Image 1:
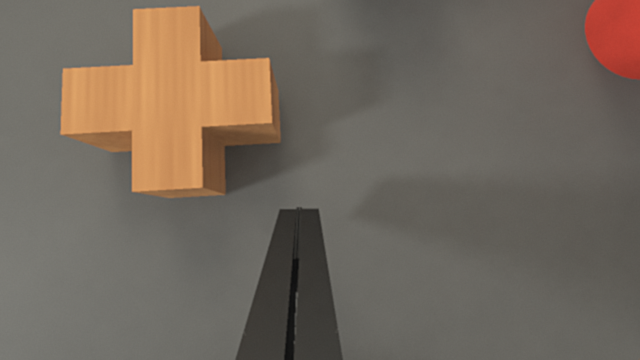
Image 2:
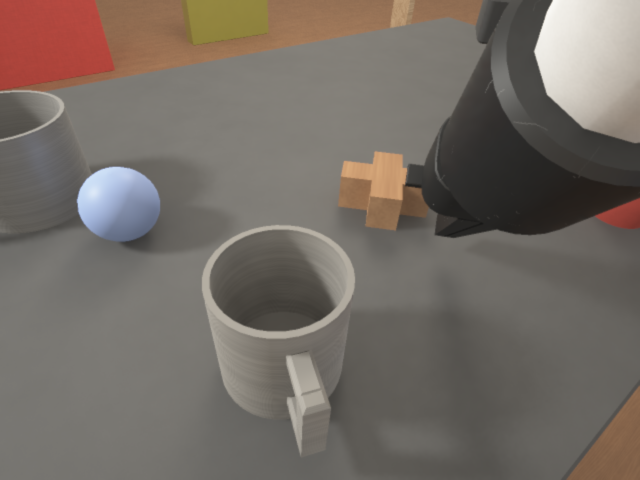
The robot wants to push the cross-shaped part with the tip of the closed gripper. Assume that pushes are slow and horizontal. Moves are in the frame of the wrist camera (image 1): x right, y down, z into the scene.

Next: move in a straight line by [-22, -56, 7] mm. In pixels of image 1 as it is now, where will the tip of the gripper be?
[247, 86]

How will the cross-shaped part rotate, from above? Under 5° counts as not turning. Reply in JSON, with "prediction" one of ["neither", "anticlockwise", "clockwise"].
{"prediction": "anticlockwise"}
